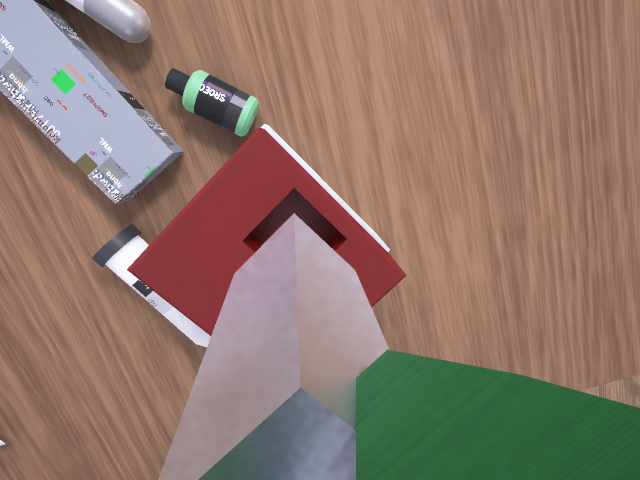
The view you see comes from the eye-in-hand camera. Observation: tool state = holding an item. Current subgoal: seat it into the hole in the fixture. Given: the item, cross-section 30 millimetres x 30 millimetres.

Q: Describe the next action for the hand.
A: It's lined up and straight, so guide it straight in.
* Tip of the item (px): (295, 271)
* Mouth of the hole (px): (295, 240)
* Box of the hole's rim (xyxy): [242, 187, 347, 288]
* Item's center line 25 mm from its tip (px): (296, 304)
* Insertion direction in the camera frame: [-0.07, -0.27, 0.96]
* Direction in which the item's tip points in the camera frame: [-0.07, -0.30, 0.95]
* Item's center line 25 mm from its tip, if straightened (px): (296, 302)
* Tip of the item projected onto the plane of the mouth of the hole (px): (294, 240)
